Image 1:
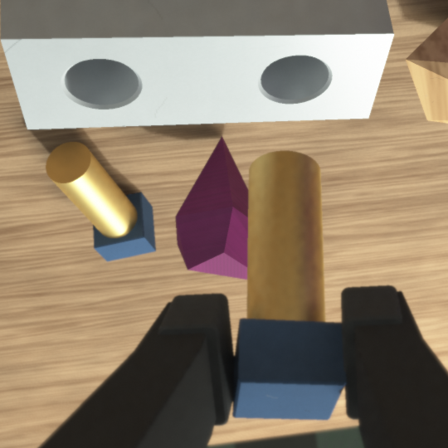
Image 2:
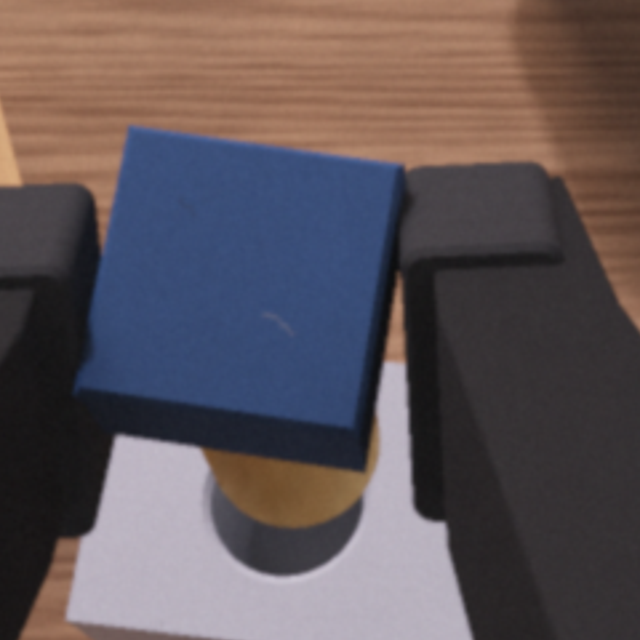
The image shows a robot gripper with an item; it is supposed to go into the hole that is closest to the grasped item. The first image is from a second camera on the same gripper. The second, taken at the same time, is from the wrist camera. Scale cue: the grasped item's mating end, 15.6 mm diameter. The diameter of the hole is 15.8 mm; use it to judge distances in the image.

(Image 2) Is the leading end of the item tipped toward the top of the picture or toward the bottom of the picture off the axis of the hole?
Up

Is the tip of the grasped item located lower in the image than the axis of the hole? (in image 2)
Yes

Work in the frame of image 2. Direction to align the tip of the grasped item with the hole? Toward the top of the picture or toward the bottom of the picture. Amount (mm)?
1.6 mm up
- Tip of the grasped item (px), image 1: (284, 172)
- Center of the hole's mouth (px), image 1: (295, 80)
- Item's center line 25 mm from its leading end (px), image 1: (285, 273)
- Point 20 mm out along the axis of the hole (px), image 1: (307, 153)
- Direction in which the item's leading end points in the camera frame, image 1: [-0.03, -0.89, 0.45]
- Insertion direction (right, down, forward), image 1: [-0.15, -0.92, 0.38]
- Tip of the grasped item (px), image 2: (294, 441)
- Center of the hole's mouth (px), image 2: (285, 498)
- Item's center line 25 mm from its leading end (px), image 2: (272, 375)
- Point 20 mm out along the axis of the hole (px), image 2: (245, 442)
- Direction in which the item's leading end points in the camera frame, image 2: [0.03, 0.29, 0.96]
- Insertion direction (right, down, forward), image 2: [0.15, 0.36, 0.92]
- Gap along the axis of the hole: 25.2 mm
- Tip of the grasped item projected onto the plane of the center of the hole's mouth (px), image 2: (339, 511)
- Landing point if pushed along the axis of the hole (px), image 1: (270, 78)
